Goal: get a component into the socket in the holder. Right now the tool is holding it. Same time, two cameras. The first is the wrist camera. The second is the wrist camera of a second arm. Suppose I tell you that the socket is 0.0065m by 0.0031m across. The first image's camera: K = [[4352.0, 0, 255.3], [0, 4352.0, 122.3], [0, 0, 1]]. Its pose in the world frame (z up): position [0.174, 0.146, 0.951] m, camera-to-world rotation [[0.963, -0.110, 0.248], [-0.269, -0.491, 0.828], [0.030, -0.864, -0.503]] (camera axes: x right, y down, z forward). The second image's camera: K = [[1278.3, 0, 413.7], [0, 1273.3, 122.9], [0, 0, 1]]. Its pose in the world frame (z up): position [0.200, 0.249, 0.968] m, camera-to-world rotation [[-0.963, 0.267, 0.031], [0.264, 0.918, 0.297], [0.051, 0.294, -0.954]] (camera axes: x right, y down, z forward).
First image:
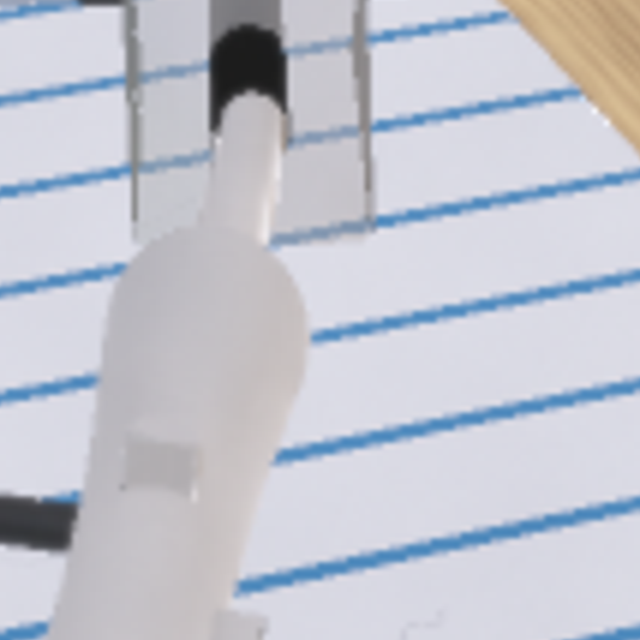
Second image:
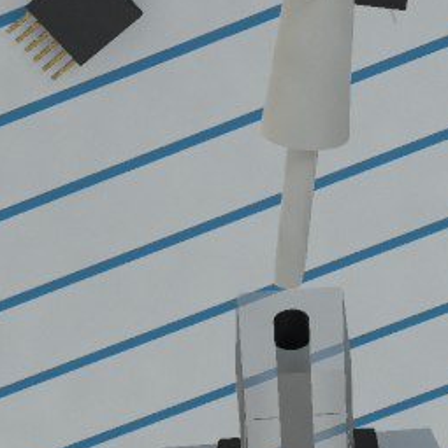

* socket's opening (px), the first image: (248, 98)
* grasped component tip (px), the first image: (251, 152)
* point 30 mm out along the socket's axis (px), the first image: (262, 407)
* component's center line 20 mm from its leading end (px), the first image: (184, 433)
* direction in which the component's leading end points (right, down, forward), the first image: [0.12, -0.52, 0.85]
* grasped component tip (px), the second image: (289, 276)
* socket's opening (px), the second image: (291, 329)
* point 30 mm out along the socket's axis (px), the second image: (276, 28)
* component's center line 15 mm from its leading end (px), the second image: (306, 119)
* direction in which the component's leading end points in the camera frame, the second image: [-0.13, 0.96, 0.26]
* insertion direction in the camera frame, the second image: [0.00, 0.90, 0.43]
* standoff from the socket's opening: 5.7 mm
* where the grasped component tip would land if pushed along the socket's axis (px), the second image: (291, 328)
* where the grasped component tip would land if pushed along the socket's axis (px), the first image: (248, 101)
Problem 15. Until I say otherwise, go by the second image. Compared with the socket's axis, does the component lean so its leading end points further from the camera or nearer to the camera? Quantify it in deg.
9 deg nearer
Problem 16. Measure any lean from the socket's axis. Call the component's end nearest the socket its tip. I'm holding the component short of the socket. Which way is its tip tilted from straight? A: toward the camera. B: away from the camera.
A
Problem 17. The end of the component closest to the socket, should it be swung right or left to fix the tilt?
It should be swung right.
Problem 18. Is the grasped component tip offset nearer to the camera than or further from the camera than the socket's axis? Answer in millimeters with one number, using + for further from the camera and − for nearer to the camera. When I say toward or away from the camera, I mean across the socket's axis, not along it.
0.1
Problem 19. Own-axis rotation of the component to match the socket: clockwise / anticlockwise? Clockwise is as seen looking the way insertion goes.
anticlockwise
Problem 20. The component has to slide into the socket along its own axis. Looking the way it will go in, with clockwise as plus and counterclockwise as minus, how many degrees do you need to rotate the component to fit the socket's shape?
-7°
